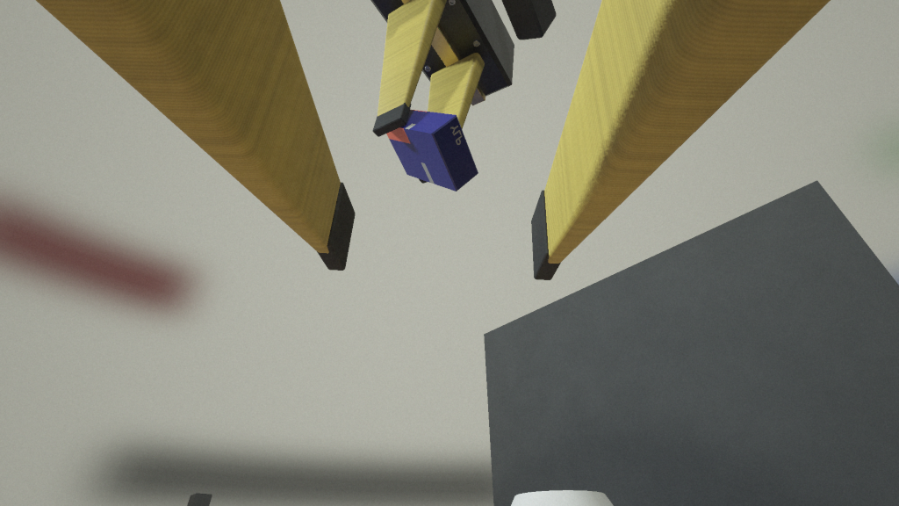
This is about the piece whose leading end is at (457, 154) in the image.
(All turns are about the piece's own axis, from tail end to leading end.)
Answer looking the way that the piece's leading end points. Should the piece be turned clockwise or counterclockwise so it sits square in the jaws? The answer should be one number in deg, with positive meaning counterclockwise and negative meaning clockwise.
-17
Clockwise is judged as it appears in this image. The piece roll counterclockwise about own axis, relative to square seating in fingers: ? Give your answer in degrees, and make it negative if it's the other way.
-17
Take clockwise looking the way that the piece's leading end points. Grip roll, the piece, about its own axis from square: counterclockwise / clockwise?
Counterclockwise
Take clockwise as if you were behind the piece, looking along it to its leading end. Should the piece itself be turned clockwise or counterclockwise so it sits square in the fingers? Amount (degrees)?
Clockwise, 17 degrees
